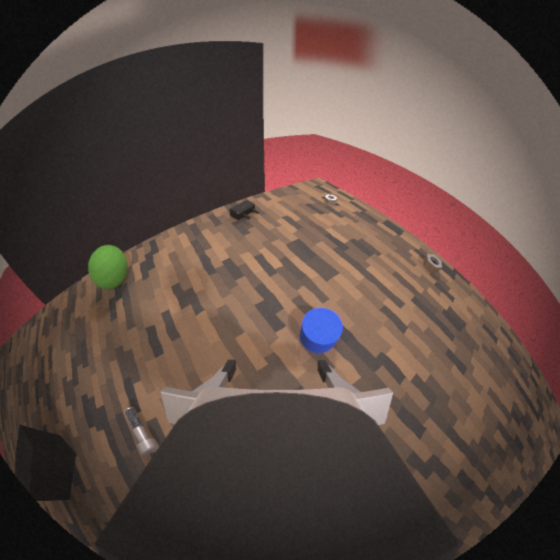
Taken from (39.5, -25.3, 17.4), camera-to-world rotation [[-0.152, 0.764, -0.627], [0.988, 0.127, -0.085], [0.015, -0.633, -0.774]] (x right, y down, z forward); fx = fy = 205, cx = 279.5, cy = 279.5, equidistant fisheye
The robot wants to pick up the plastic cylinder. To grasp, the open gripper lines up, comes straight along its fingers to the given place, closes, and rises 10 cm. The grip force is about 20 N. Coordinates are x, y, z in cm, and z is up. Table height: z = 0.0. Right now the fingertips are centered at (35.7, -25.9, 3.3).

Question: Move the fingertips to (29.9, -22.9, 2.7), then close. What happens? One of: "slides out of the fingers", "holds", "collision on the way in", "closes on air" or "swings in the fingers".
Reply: closes on air

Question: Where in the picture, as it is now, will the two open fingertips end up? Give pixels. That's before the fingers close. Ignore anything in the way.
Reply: (288, 307) and (352, 306)
